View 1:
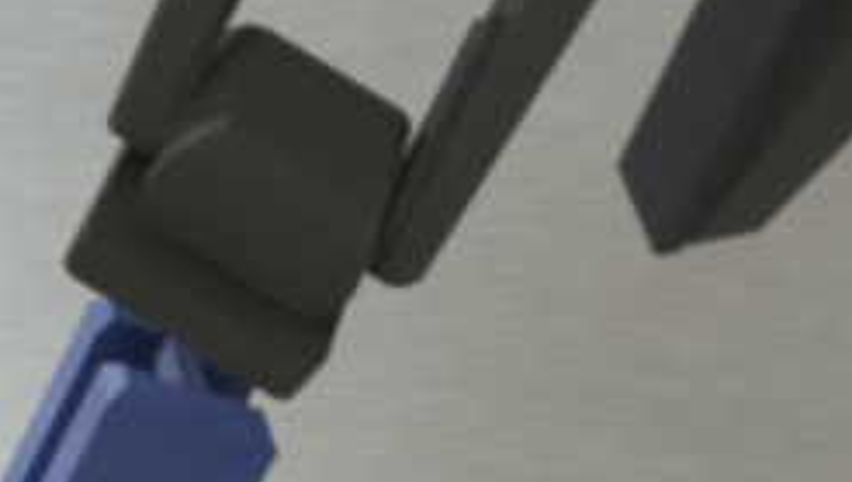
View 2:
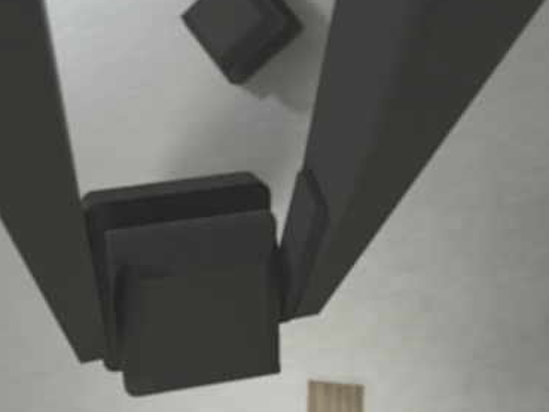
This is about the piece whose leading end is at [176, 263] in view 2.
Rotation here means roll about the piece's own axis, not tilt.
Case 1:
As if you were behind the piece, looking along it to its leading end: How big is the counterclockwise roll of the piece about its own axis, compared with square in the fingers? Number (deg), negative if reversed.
-3.2
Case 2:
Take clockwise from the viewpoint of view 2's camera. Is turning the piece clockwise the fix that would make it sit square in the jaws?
No
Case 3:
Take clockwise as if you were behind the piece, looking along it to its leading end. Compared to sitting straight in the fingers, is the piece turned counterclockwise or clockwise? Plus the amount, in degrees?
Clockwise, 3.2°
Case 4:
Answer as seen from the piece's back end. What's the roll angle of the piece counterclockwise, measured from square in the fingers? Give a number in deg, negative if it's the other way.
-3.2
